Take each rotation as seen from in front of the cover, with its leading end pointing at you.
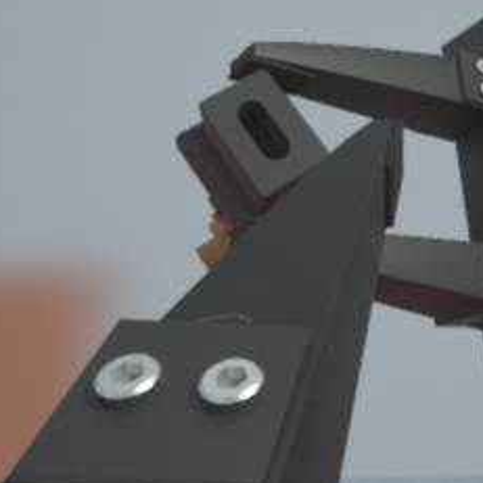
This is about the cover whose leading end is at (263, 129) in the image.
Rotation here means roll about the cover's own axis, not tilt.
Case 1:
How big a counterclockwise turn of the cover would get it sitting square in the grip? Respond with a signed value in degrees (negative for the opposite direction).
-31
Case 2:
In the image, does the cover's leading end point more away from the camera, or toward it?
Toward
